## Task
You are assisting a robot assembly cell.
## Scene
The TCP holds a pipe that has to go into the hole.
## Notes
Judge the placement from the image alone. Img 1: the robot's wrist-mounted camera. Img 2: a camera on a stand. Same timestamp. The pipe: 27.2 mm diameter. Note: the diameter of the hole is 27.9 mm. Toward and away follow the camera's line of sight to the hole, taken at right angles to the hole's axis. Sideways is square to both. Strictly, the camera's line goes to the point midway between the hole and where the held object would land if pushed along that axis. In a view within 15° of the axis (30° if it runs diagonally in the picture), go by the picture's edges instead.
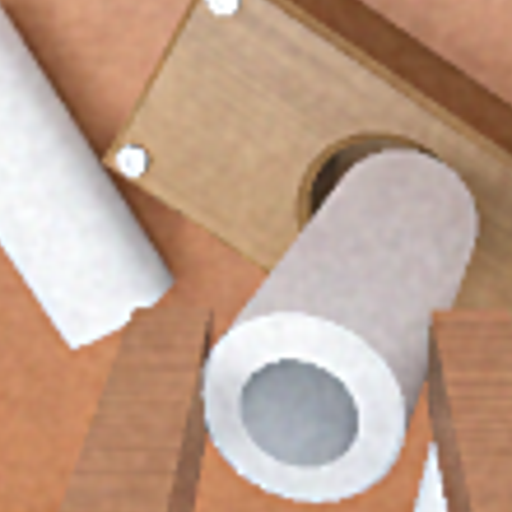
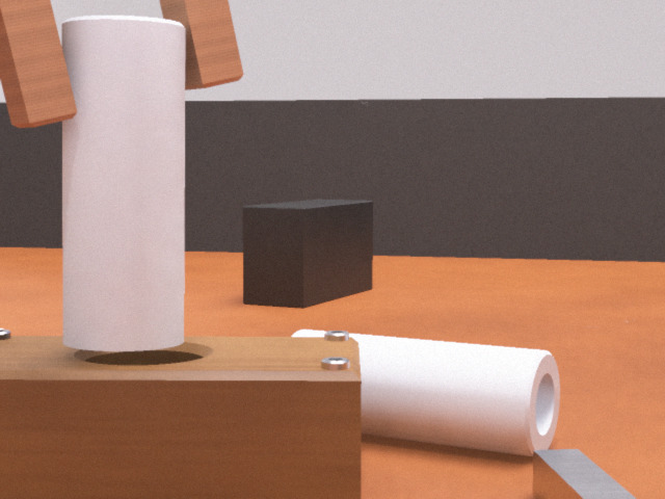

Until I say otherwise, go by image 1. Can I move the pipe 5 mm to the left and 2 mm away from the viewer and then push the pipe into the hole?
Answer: Yes. It's already straight, so go ahead.
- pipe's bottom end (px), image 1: x=403, y=222
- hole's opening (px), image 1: x=378, y=215
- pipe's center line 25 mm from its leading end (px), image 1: x=374, y=274
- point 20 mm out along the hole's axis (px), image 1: x=357, y=254
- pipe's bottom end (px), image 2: x=123, y=341
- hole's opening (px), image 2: x=144, y=352
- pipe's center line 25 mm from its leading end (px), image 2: x=124, y=232
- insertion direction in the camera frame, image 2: [0.00, 1.00, 0.09]
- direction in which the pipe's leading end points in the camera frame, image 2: [-0.01, 1.00, 0.07]
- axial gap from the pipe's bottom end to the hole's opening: 3 mm
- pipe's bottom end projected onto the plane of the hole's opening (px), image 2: x=124, y=354
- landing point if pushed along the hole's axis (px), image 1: x=405, y=217
